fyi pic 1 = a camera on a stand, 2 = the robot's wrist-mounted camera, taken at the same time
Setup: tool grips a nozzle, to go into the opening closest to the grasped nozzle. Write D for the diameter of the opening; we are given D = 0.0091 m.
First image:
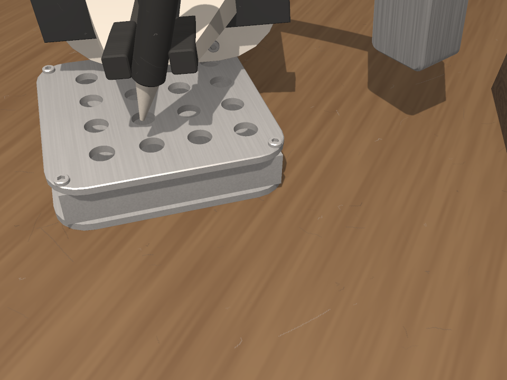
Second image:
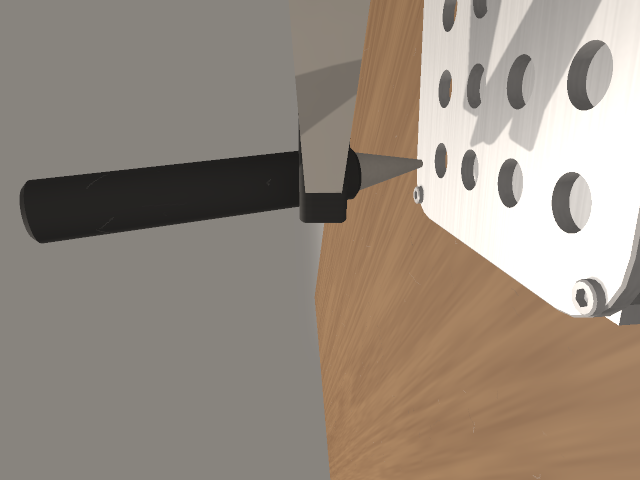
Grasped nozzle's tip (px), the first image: (142, 119)
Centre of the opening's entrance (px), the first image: (151, 144)
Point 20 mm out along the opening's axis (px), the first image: (146, 97)
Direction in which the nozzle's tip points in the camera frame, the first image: [-0.23, 0.74, 0.63]
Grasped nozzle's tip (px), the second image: (420, 163)
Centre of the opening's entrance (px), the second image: (469, 170)
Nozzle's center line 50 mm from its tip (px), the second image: (192, 192)
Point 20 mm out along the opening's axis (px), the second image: (381, 172)
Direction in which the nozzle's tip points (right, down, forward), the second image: [0.95, -0.15, 0.26]
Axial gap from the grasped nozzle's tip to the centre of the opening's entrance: 0.0104 m
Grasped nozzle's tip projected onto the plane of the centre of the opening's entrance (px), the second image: (466, 162)
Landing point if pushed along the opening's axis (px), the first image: (145, 143)

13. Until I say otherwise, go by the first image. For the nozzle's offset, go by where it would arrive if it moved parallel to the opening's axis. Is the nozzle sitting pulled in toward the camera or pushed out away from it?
Pushed out away from the camera, 1.3 mm.

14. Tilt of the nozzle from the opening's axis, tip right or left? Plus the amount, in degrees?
Left, 12 deg

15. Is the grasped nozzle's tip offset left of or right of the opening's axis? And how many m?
Left, 0.0023 m

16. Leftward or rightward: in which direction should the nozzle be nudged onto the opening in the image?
Rightward
